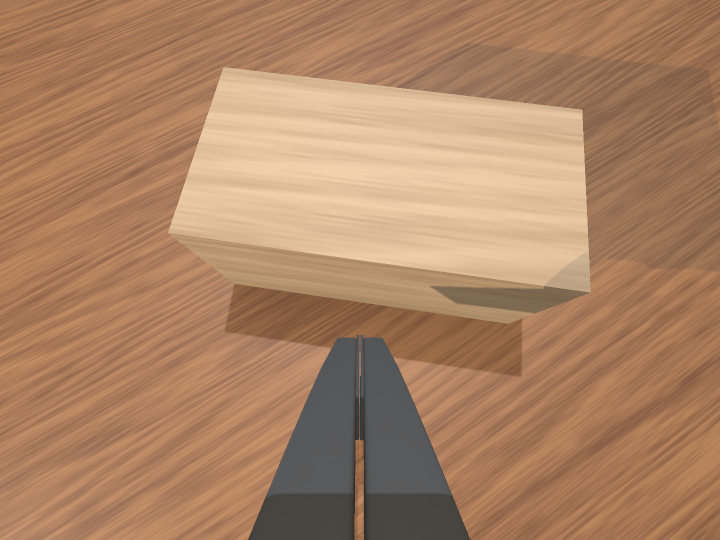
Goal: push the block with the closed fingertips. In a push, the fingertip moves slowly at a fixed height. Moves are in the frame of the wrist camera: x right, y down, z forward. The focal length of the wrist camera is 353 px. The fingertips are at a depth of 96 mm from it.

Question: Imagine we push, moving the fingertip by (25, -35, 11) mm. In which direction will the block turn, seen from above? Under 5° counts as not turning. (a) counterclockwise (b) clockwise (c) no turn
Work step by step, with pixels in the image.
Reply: The push goes from (359, 355) to (441, 232).
In the image, it goes mostly up.
The center of mass is at (381, 209). Projected to the push's height, it's at (385, 181).
The push's line passes right of the center of mass.
Pushing up, right of the center of mass, turns it counterclockwise.
Answer: a

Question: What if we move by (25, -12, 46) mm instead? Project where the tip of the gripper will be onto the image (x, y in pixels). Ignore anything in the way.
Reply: (421, 298)

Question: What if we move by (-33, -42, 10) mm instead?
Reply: (249, 207)

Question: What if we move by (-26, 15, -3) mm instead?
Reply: (261, 414)

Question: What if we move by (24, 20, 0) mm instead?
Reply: (449, 429)
